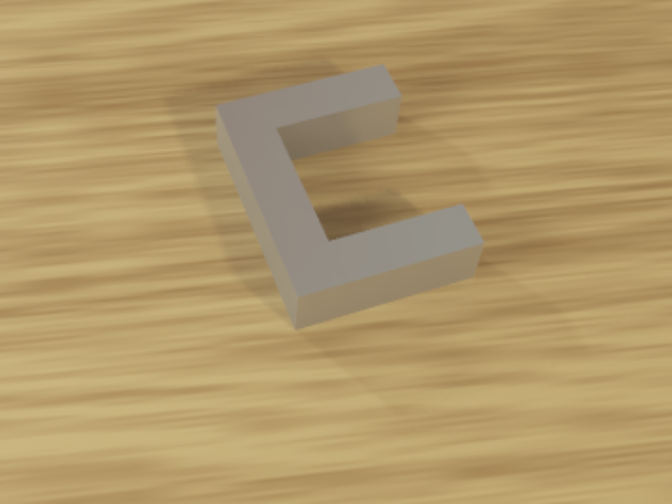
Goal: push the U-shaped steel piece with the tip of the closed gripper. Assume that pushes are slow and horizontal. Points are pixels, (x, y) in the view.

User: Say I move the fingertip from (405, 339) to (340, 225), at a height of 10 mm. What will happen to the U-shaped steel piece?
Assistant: It slides along with almost no turn.
